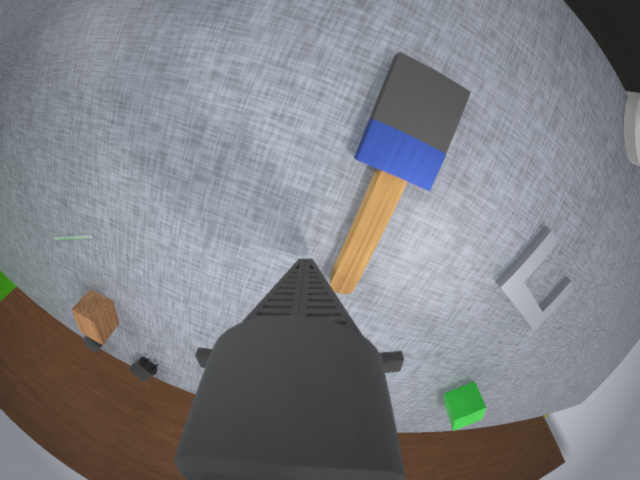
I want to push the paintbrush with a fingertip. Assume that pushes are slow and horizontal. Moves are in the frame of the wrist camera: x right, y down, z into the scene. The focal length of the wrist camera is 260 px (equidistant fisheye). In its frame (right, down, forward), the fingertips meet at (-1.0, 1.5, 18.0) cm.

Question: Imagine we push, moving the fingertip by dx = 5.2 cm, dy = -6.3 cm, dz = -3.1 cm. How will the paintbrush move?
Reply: It slides along with almost no turn.

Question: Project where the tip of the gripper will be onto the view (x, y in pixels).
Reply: (388, 159)
